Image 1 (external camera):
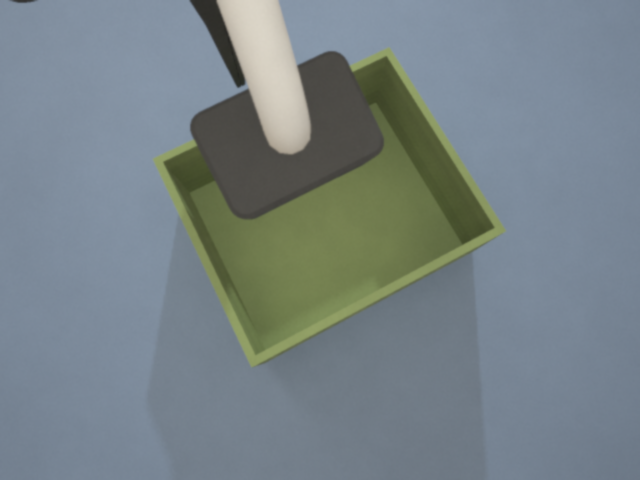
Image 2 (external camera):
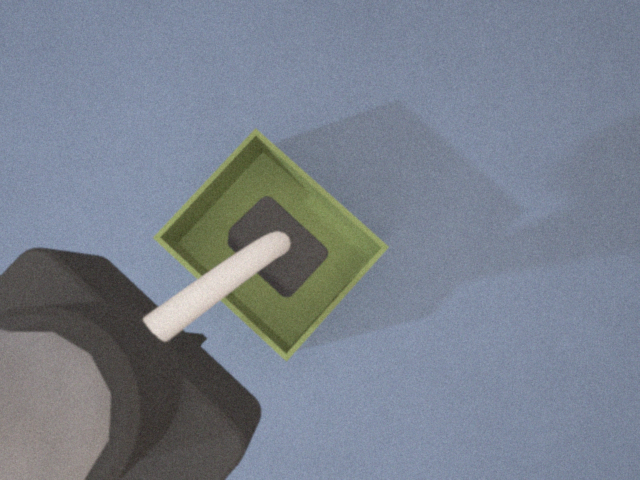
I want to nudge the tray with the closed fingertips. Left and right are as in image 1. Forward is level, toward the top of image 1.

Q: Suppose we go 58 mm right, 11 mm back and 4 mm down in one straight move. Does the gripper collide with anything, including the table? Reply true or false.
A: true
